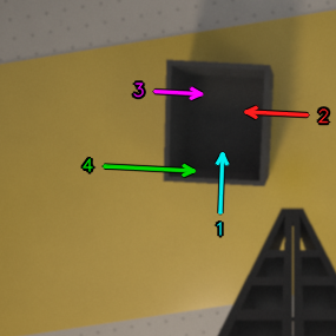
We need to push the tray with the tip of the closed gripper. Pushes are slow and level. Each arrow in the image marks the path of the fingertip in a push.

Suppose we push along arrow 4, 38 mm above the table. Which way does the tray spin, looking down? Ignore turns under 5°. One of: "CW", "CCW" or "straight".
CCW
